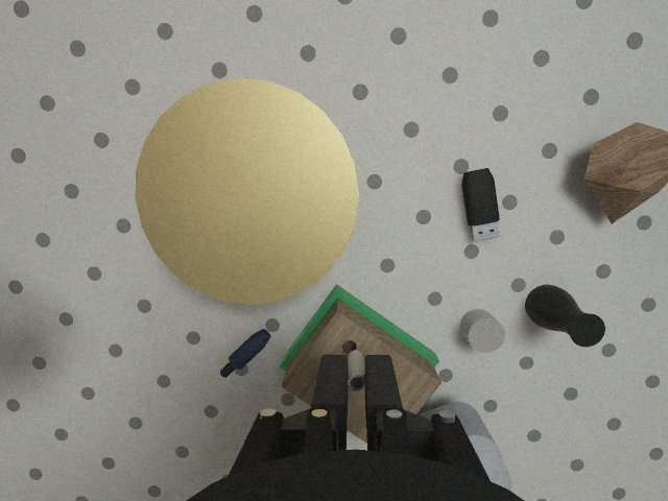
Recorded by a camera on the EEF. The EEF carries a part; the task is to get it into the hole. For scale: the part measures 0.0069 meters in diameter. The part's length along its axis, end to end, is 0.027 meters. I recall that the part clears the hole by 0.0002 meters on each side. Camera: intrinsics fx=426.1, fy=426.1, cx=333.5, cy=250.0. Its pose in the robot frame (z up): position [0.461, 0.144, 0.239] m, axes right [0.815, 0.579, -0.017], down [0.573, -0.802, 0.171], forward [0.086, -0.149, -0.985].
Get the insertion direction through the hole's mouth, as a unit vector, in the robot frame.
[0.00, 0.00, -1.00]
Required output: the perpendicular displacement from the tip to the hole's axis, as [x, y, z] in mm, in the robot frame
[-0.5, -3.5, 0.0]
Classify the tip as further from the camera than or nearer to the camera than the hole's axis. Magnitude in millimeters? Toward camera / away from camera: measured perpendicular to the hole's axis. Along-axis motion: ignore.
nearer, 2.4 mm
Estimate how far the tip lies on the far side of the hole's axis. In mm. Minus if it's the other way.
-2.4
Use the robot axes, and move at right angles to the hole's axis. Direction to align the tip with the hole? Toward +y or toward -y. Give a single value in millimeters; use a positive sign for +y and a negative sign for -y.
-3.5
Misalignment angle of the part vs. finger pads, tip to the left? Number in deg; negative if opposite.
1
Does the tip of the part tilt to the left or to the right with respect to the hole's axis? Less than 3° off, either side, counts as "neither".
neither
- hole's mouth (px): (349, 347)
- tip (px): (355, 357)
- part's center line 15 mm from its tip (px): (356, 370)
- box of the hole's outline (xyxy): [342, 340, 356, 354]
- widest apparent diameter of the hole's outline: 14 px
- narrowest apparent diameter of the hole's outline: 14 px
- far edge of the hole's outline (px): (349, 354)
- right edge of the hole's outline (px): (356, 346)
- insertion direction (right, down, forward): [0.02, -0.17, 0.99]
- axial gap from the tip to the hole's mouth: 18.1 mm
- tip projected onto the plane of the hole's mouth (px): (354, 342)
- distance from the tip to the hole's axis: 3.5 mm
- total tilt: 3°
